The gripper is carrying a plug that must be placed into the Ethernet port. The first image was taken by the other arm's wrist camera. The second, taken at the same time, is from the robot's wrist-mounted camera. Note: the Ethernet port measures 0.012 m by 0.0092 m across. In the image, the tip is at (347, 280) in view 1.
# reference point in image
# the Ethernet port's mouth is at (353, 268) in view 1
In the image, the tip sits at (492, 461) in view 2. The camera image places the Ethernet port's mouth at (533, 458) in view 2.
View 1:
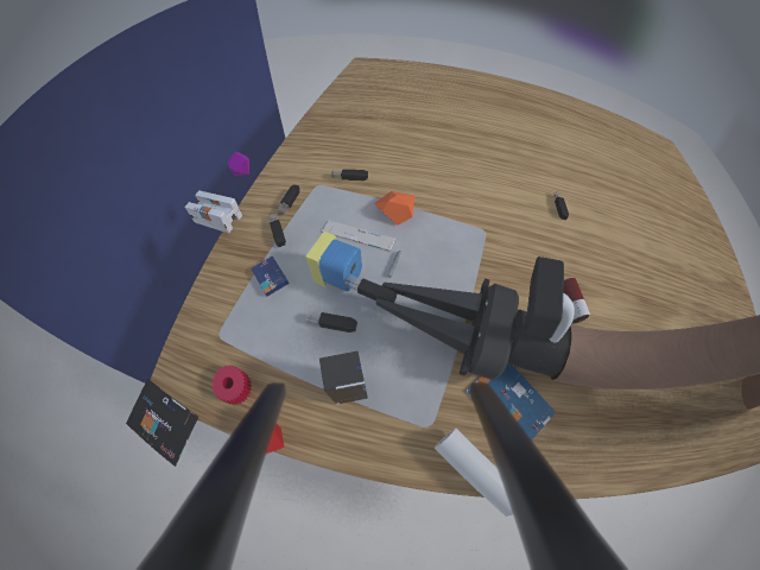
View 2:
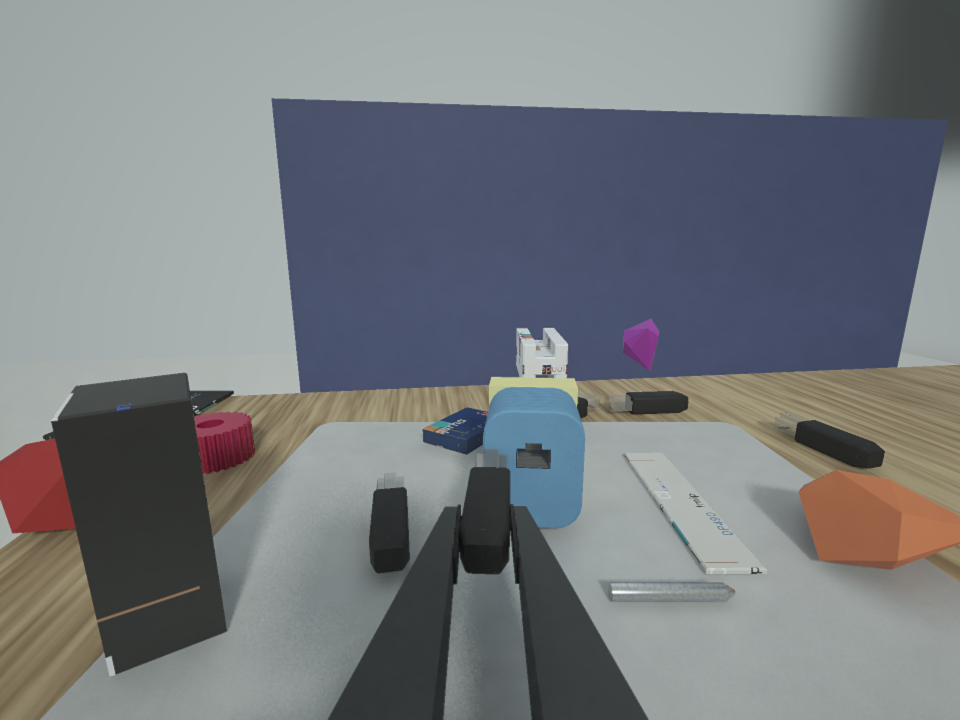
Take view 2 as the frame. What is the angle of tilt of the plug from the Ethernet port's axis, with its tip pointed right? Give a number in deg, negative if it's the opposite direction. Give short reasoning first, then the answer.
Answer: Tip at (492, 461)
50 mm back along its center line: (483, 549)
If it were straight, that would be at (479, 543)
The difference has a component of 4.7 px right
At about 3.72 px/mm, that's 4.7 / 3.72 = 1.3 mm
Its back end leans asin(1.3 / 50) = 1° that way, so its tip points left
So: -1
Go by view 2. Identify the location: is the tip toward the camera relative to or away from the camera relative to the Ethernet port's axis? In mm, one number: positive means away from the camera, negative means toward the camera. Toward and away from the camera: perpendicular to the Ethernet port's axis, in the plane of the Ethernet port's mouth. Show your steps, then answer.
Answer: View 2: tip at (492, 461), Ethernet port at (533, 458)
View 1: tip at (347, 280), Ethernet port at (353, 268)
Let g be the gap along the axis, d the offset away from view 2's camera, and s the offset to the right in view 2
s ≈ -15.1 mm
In view 2 it looks 0.9 mm out along the axis: 0.43 g + 0.9 d + 0.09 s = 0.9
In view 1 it looks -1.5 mm out along the axis: 0.95 g + 0.27 d + 0.16 s = -1.5
Solving: g = 0.3 mm, d = 2.4 mm
So: 2.4
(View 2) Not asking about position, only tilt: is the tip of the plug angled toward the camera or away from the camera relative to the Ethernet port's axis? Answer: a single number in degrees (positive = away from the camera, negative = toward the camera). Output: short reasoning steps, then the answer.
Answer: If it were straight, the plug would be seen about 26° from end-on
It's seen about 28° from end-on
Its back end leans 28 - 26 = 2° away from the camera, so its tip points toward the camera
So: -2
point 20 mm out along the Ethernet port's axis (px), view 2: (534, 485)
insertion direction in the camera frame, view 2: [0.09, -0.23, 0.97]
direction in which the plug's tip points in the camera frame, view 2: [0.07, -0.27, 0.96]
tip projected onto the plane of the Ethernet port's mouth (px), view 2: (492, 461)
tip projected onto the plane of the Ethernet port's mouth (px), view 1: (346, 280)
